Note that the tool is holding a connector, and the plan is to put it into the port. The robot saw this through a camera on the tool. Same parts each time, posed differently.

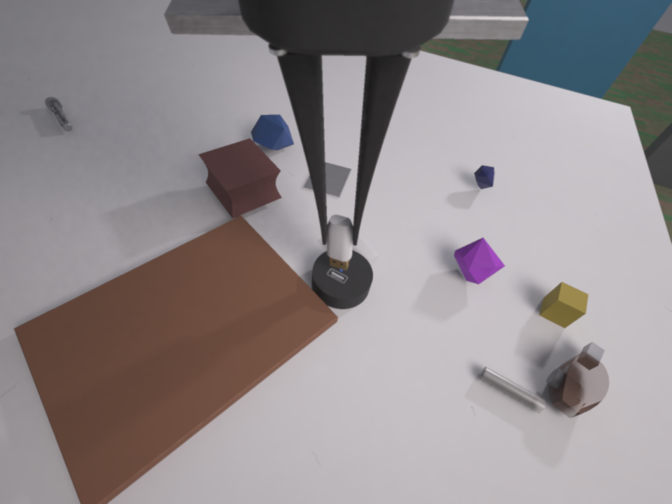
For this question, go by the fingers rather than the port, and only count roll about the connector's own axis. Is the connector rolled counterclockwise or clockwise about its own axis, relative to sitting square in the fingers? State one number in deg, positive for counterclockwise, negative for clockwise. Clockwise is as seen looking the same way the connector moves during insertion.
-21
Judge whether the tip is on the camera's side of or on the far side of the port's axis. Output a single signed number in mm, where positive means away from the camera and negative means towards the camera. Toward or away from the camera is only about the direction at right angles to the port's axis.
+2
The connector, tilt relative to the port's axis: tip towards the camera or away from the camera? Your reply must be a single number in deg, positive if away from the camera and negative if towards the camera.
-2
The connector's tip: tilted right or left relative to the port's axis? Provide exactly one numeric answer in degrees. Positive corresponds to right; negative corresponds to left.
+5

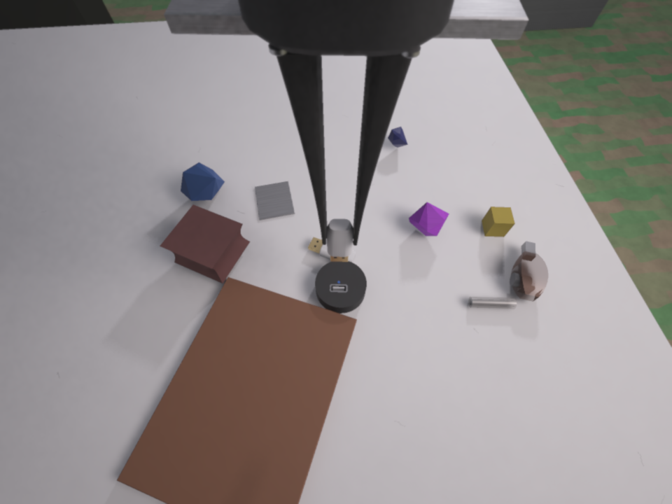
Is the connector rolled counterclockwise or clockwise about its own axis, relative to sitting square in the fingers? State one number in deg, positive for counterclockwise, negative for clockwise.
0
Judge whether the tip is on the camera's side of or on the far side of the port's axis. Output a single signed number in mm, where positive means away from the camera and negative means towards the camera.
0
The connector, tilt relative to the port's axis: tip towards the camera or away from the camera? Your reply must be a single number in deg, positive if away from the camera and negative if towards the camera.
0
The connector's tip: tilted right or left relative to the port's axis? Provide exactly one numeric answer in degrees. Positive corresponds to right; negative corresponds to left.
0

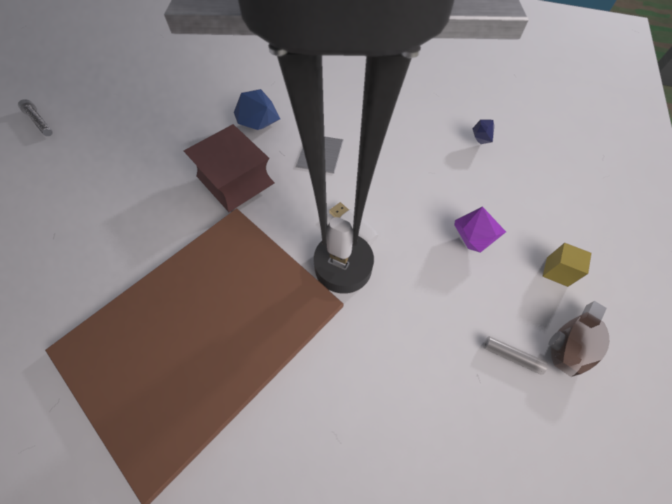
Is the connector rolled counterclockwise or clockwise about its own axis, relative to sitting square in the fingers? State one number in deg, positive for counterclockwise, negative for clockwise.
-25
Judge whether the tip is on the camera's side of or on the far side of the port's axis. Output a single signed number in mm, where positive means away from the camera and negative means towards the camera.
0
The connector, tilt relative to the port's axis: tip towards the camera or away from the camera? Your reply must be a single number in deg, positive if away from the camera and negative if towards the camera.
0
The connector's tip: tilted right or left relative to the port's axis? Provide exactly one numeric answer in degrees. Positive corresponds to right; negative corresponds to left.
0
